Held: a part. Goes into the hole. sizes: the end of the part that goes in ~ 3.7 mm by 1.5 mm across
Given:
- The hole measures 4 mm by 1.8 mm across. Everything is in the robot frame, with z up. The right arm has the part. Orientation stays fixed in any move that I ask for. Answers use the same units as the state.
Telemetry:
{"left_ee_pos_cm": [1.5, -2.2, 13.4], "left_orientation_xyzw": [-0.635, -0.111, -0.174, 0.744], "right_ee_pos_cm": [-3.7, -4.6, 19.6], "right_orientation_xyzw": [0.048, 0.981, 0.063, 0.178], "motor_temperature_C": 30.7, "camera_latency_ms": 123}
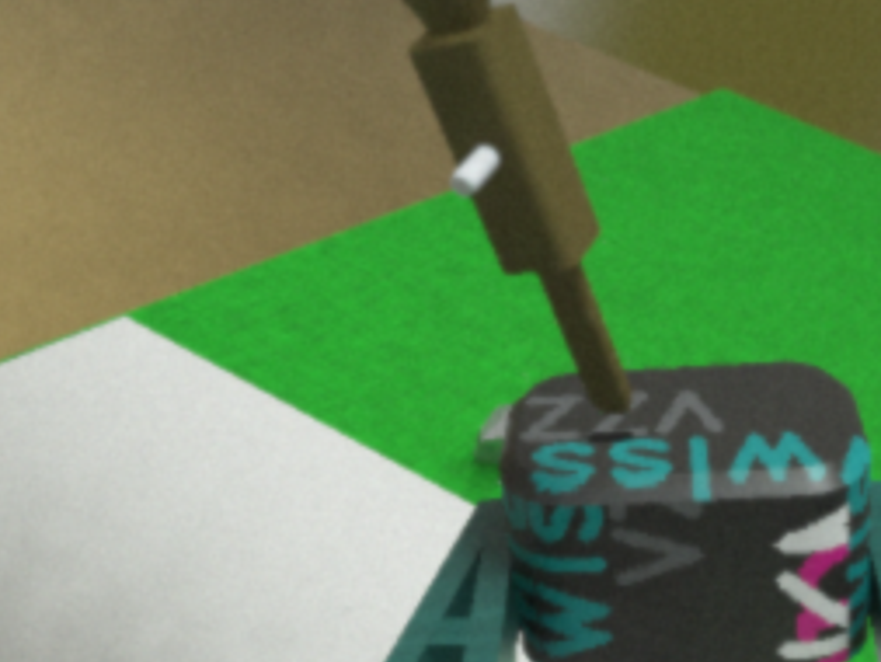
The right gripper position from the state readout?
[-3.7, -4.6, 19.6]
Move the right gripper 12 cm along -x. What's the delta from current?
[-12.0, 0.0, 0.0]
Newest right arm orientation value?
[0.048, 0.981, 0.063, 0.178]
